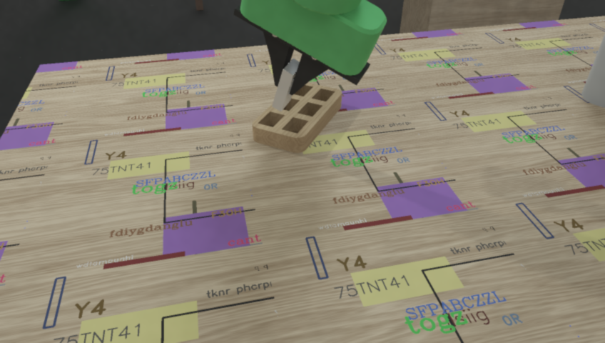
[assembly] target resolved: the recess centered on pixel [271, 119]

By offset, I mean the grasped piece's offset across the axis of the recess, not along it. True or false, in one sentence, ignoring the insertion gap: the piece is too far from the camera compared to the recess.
False, it is not too far from the camera.
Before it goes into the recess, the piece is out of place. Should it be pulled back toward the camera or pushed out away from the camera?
Pushed out
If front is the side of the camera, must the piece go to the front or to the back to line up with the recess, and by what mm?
To the back, 17.5 mm.
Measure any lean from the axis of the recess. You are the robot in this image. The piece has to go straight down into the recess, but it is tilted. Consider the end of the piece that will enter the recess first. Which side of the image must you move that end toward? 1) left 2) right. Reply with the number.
2
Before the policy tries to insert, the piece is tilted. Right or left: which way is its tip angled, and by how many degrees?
Left, 13.4 degrees
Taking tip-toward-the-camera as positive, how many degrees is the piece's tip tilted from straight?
-19.6 degrees
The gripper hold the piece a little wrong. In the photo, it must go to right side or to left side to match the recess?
Left side
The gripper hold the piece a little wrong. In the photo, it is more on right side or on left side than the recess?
Right side
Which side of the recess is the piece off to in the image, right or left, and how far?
Right, 9.2 mm
